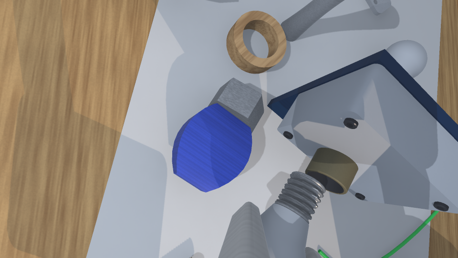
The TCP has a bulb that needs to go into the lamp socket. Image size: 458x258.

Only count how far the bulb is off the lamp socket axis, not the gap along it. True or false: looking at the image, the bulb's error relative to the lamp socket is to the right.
False

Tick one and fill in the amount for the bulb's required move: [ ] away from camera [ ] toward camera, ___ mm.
Away from camera, 5 mm

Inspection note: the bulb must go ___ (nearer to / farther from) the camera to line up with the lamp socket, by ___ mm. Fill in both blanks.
Farther from, 5 mm
